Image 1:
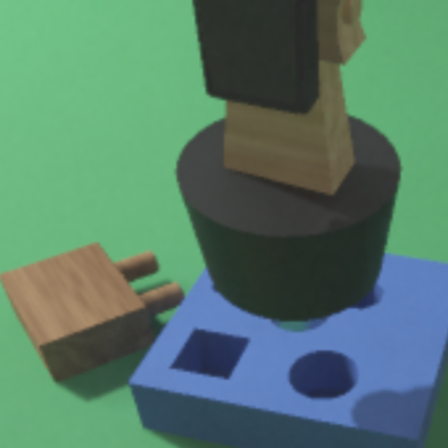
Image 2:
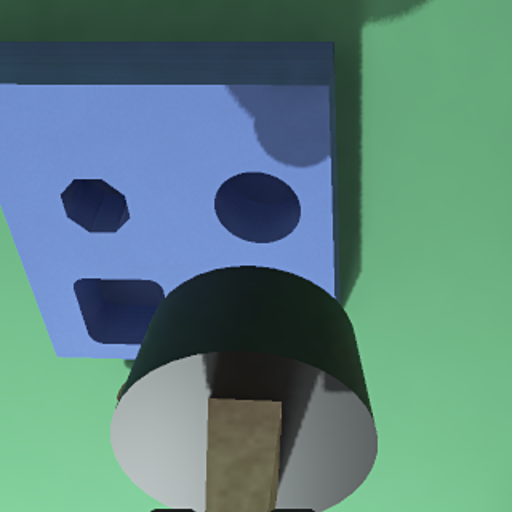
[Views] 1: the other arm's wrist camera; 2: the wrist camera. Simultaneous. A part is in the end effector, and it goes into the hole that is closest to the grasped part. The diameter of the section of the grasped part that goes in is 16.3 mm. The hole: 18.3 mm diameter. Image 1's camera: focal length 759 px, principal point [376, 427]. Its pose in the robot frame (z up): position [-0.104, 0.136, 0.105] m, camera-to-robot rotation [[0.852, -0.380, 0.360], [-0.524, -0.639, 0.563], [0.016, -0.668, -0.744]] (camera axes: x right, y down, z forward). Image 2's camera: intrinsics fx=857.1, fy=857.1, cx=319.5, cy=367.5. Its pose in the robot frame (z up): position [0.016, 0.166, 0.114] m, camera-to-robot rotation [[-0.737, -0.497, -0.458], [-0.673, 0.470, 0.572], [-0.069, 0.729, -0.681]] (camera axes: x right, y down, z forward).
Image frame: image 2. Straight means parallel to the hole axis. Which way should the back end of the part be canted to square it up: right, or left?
It should be canted left.
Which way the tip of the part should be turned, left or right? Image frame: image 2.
It should be turned to the right.
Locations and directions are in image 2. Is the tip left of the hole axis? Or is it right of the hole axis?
right
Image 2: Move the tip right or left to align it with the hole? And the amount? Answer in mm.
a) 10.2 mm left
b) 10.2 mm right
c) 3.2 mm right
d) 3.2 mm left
d
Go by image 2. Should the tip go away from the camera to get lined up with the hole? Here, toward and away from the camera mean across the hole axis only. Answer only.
no
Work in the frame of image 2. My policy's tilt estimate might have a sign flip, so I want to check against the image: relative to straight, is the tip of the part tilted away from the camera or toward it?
The tip is tilted away from the camera.
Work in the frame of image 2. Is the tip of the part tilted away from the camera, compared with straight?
Yes
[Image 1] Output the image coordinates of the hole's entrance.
[323, 374]
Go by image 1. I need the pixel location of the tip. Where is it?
[298, 308]
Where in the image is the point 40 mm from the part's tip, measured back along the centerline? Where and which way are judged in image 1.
[289, 156]
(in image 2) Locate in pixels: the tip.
[257, 297]
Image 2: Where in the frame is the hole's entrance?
[257, 208]
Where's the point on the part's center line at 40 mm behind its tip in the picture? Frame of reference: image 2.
[244, 456]
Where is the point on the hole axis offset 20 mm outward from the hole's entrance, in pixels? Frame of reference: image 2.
[245, 271]
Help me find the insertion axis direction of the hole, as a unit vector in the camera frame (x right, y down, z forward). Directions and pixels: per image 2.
[0.07, -0.73, 0.68]
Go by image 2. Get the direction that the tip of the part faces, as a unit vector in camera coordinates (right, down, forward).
[0.00, -0.70, 0.71]
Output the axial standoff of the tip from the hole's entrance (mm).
22.4 mm
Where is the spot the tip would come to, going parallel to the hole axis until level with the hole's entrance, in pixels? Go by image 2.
[269, 226]
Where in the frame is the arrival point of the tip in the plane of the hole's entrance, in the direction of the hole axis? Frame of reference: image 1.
[303, 376]
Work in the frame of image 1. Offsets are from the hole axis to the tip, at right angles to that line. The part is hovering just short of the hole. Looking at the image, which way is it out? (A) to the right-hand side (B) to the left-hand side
B
